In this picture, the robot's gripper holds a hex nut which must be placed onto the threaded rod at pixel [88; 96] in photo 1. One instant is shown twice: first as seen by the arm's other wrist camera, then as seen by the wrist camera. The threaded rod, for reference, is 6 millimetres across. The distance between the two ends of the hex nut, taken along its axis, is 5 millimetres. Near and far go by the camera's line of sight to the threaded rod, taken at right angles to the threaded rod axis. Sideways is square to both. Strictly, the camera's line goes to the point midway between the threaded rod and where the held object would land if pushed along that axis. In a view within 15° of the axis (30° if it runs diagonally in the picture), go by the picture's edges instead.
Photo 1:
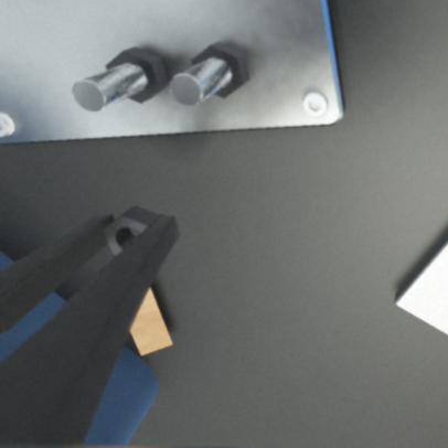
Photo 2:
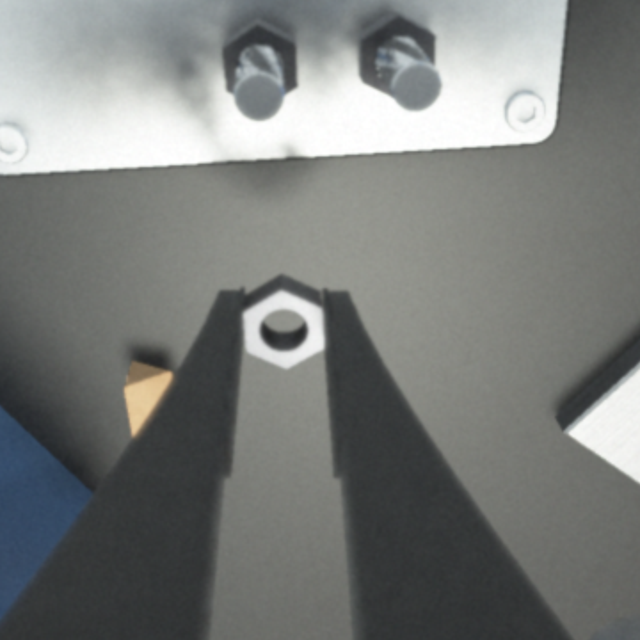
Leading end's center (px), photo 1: (144, 228)
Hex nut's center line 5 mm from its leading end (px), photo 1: (131, 240)
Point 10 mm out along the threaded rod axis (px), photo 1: (52, 111)
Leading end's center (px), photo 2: (284, 310)
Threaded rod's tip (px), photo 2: (259, 98)
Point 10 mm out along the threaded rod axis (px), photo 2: (257, 122)
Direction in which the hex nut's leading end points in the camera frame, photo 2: [0.00, -0.47, 0.88]
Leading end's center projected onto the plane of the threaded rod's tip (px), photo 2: (284, 310)
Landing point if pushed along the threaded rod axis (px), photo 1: (145, 227)
